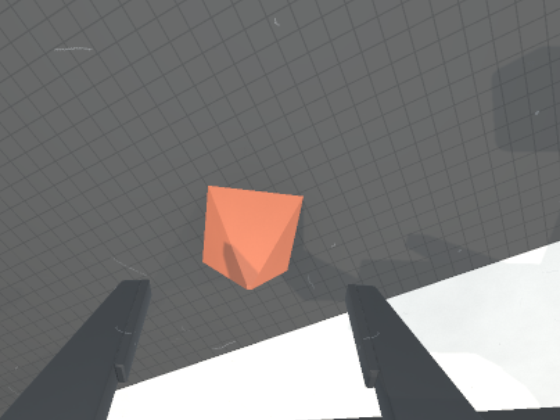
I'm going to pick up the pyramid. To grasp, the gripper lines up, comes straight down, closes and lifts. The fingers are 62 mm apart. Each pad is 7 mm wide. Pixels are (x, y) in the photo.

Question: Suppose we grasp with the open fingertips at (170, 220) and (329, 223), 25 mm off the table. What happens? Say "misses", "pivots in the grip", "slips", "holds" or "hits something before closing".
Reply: misses
